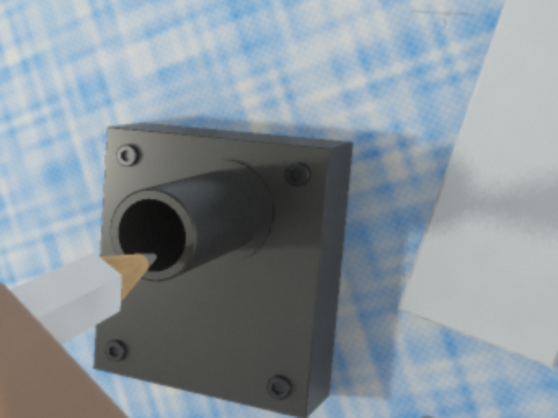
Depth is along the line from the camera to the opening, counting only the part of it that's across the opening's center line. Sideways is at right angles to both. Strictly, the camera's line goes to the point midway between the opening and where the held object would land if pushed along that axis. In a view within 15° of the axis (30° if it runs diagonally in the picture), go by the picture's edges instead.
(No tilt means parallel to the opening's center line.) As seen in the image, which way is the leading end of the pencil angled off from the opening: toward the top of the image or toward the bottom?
top
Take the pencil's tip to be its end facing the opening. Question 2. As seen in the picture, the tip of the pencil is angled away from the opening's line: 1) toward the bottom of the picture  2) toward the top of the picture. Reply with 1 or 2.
2
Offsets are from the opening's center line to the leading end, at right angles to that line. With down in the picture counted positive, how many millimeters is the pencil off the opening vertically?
3.5 mm
